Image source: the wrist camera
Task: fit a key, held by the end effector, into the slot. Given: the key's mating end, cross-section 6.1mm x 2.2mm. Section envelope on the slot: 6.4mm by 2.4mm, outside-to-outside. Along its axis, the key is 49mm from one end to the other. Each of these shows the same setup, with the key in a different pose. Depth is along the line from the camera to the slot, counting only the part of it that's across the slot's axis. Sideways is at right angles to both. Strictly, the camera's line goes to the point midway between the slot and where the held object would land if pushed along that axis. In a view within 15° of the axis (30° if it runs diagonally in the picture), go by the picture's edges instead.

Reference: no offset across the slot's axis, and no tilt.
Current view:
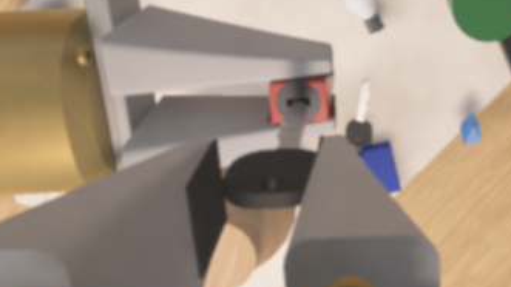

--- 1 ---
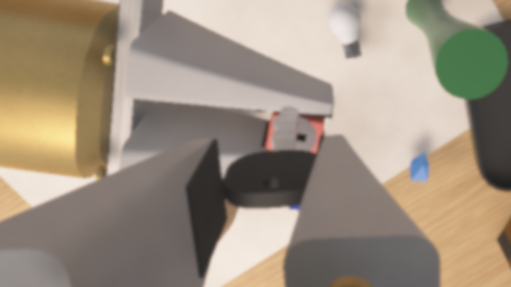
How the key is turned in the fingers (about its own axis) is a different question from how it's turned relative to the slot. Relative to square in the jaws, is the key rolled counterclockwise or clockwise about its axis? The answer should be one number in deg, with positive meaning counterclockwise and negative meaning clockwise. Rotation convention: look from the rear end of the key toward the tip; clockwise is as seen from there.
0

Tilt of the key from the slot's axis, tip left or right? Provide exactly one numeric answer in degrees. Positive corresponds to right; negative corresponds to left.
-2

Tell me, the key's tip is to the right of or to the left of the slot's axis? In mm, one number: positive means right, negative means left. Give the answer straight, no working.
-3.8
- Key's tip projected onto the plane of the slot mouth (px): (291, 97)

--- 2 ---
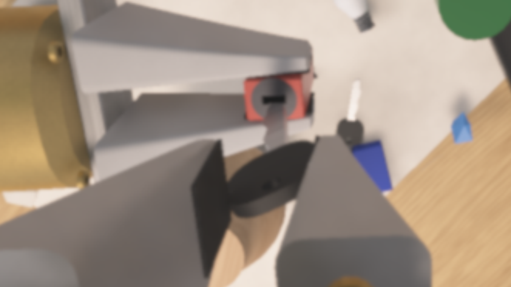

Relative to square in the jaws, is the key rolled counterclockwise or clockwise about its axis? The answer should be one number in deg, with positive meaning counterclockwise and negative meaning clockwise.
21

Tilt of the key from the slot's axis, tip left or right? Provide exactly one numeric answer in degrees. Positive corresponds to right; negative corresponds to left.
-8

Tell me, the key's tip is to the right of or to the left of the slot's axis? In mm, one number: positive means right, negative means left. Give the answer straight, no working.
0.7
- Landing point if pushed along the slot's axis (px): (274, 105)
